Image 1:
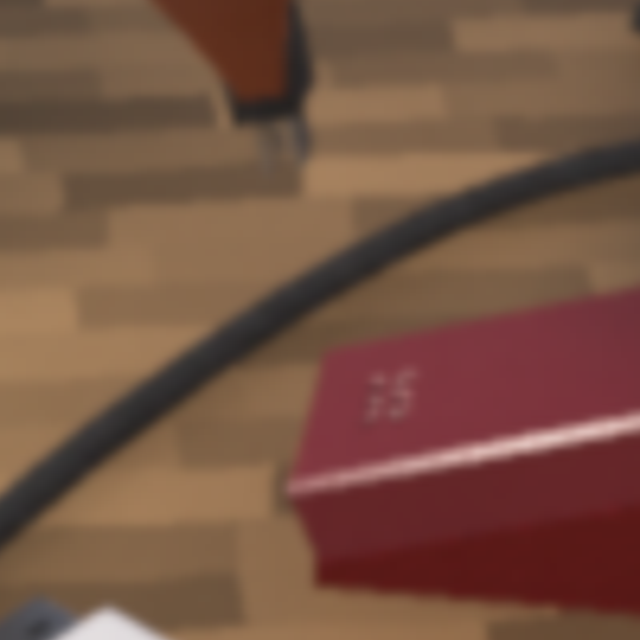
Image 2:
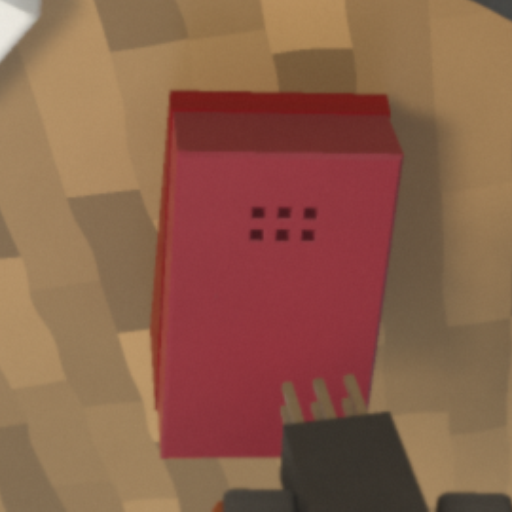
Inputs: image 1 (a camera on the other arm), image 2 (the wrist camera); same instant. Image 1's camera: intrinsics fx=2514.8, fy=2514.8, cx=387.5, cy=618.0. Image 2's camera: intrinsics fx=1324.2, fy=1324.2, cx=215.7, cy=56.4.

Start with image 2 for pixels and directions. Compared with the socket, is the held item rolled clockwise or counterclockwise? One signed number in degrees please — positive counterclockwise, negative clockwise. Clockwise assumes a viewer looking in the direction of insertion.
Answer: 3
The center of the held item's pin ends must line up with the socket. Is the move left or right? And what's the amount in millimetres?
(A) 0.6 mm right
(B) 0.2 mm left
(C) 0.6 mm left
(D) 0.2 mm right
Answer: A
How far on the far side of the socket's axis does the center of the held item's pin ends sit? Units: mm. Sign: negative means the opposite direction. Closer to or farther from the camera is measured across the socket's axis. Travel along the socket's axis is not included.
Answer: -0.4
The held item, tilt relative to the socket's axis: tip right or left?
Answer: Left
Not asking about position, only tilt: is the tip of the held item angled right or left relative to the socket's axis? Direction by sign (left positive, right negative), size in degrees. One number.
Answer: 5
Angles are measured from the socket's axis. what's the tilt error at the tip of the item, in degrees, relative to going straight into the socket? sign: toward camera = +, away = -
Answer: +7°
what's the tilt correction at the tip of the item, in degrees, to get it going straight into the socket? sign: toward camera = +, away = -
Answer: -7°
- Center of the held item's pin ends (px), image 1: [289, 162]
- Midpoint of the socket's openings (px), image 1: [386, 400]
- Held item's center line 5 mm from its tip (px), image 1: [280, 121]
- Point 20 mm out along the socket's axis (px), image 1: [333, 264]
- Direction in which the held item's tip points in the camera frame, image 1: [0.21, 0.83, 0.52]
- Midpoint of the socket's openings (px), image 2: [284, 224]
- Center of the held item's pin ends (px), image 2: [316, 393]
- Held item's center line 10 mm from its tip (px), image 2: [340, 463]
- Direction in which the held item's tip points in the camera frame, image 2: [-0.18, -0.51, 0.84]
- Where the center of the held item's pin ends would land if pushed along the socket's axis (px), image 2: [279, 223]
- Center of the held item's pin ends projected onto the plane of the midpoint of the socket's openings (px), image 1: [384, 403]
